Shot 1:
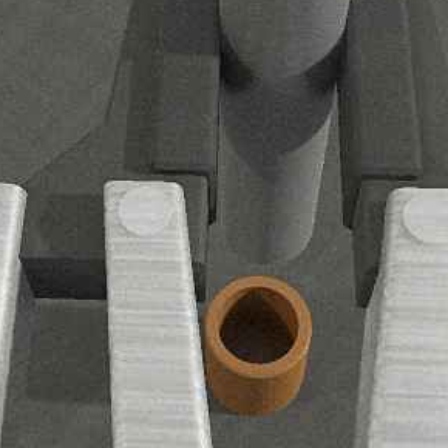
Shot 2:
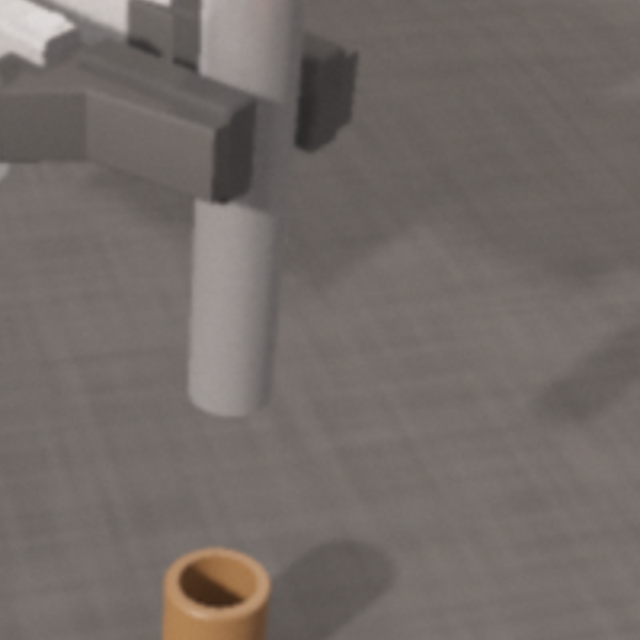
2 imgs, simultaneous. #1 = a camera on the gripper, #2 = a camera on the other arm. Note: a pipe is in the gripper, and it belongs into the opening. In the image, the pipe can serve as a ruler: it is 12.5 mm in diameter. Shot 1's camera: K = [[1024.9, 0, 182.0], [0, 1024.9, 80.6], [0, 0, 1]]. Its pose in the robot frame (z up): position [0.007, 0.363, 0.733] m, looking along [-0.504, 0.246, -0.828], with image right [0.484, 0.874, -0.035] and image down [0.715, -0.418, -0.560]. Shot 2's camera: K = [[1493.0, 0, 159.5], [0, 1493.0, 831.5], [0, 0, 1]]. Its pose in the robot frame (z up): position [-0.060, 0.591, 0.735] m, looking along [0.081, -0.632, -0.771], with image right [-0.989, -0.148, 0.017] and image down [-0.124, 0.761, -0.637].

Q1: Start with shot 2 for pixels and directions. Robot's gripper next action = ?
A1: It's lined up and straight, so slide it straight in.
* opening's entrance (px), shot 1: [258, 324]
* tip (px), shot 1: [267, 222]
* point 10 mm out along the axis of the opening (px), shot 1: [259, 301]
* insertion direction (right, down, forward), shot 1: [0.03, 0.56, 0.83]
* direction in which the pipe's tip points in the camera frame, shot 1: [0.03, 0.56, 0.83]
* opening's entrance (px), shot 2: [217, 581]
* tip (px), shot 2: [230, 391]
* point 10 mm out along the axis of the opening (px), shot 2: [220, 534]
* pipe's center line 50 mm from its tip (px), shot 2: [252, 37]
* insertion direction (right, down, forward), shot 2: [-0.02, 0.64, 0.77]
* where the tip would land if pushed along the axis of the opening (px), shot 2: [218, 583]
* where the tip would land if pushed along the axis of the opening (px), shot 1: [259, 322]
